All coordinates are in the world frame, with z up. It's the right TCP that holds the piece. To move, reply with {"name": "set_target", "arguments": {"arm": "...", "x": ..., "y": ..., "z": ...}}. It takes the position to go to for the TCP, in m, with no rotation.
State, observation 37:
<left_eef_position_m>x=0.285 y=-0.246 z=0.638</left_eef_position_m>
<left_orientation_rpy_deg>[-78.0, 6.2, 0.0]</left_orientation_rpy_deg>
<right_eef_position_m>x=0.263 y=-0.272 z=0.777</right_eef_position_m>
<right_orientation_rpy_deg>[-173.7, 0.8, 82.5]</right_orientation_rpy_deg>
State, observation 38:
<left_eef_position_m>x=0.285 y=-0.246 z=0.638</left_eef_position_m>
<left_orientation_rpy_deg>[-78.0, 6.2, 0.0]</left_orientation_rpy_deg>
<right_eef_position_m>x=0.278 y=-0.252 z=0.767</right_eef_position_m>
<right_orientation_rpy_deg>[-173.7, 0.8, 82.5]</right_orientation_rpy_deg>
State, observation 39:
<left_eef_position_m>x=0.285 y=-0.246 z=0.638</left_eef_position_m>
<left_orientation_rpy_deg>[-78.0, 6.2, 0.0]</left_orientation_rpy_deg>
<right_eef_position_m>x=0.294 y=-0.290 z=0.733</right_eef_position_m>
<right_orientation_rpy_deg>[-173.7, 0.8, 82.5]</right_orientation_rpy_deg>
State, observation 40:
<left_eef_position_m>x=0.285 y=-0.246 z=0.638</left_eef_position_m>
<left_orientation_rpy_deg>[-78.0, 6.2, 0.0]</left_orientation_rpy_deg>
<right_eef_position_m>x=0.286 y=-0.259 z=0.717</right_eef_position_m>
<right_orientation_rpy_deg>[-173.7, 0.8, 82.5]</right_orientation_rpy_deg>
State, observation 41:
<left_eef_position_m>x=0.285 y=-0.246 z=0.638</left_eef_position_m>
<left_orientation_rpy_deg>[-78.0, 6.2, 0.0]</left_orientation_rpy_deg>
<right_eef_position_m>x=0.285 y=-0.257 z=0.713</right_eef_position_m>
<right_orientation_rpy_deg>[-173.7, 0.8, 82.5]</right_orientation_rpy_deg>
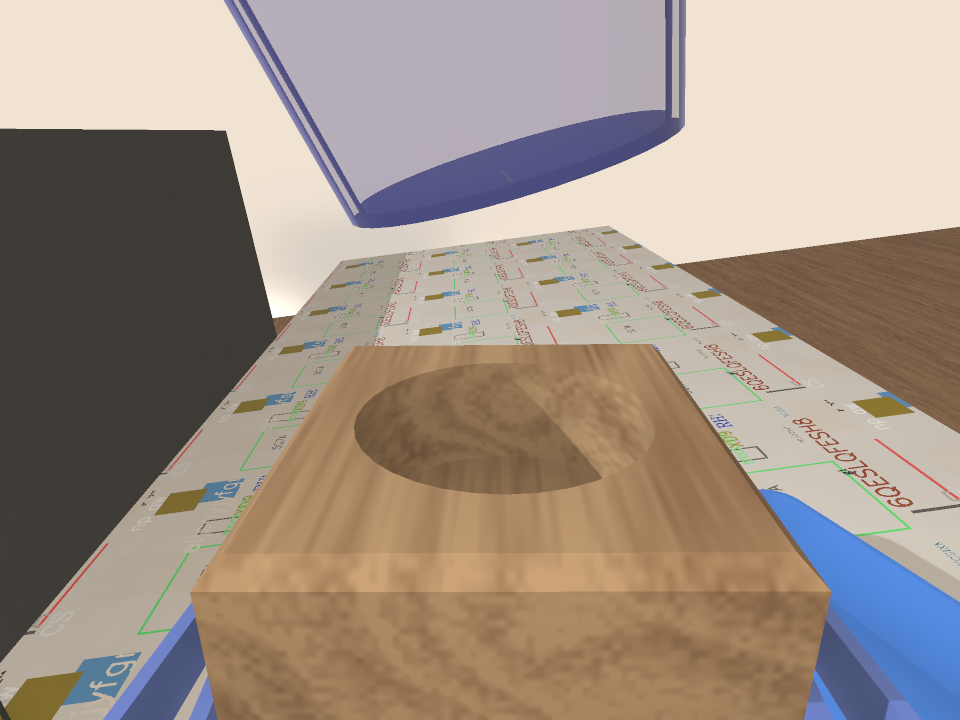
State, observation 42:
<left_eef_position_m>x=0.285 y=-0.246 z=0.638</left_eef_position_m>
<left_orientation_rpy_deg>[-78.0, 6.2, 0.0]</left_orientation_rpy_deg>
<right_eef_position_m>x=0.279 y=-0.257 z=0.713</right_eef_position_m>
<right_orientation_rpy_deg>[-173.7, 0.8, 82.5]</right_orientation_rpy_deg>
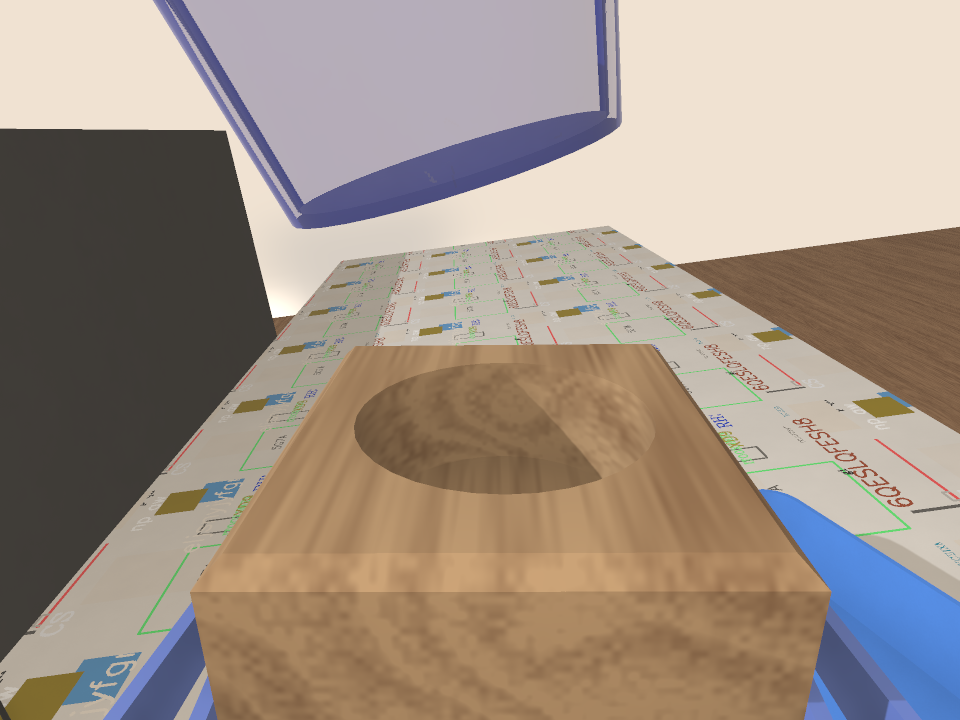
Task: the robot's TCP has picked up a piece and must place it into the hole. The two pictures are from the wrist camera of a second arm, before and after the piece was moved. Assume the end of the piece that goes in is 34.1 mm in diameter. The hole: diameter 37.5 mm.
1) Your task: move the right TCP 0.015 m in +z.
{"name": "set_target", "arguments": {"arm": "right", "x": 0.279, "y": -0.257, "z": 0.728}}
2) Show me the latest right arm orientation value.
[-173.7, 0.8, 82.5]
